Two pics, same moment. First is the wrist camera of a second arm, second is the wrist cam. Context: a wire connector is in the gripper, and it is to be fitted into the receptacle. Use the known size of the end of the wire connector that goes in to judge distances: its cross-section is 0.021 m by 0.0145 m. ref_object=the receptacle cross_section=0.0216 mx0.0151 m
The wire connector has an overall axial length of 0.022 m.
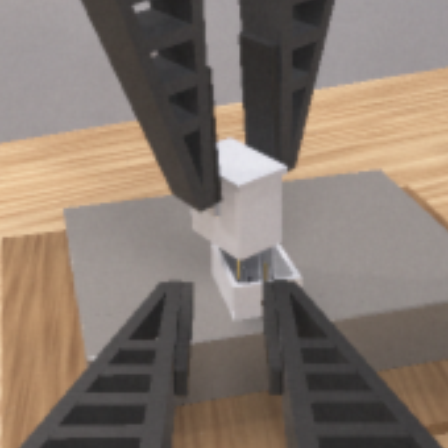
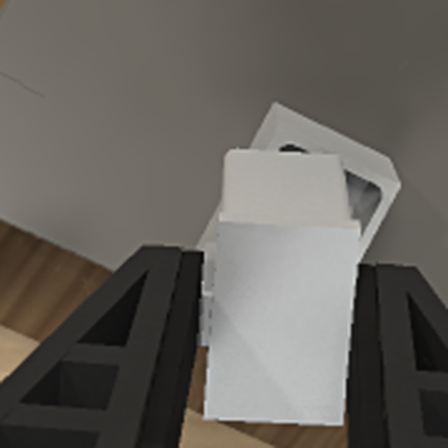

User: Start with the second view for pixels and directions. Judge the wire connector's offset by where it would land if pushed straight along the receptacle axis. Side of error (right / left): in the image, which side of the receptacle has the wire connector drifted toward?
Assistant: Left

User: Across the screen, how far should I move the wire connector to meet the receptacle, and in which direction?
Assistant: 2.0 mm to the right

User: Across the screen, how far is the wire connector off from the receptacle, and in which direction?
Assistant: 2.0 mm to the left

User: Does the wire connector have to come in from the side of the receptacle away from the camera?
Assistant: No

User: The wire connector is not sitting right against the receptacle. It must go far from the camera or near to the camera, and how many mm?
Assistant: Far from the camera, by 4.3 mm.

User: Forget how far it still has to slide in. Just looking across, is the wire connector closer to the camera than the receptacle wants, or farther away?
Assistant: closer

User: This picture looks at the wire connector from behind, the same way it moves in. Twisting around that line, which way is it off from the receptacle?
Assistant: Counterclockwise.

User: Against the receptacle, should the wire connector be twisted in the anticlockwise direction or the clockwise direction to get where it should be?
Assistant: clockwise

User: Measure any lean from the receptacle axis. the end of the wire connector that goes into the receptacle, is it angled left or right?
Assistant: right

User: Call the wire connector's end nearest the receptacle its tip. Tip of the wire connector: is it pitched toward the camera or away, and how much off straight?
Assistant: Toward, 2°
